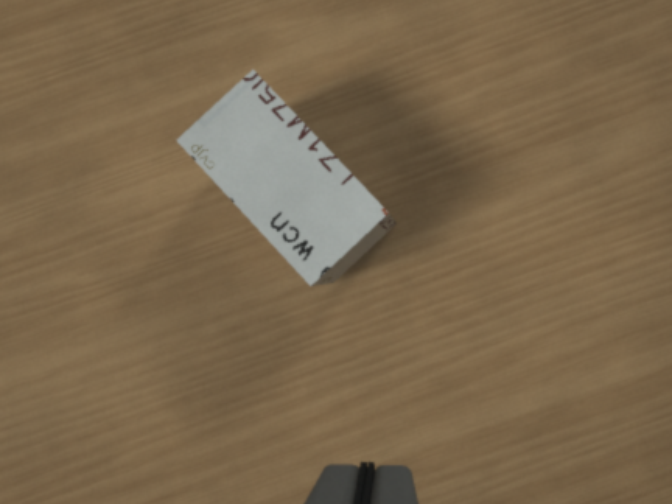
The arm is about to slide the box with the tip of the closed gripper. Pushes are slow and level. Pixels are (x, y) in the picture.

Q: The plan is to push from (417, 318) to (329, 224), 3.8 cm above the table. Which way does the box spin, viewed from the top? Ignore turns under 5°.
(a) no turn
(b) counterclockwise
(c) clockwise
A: a
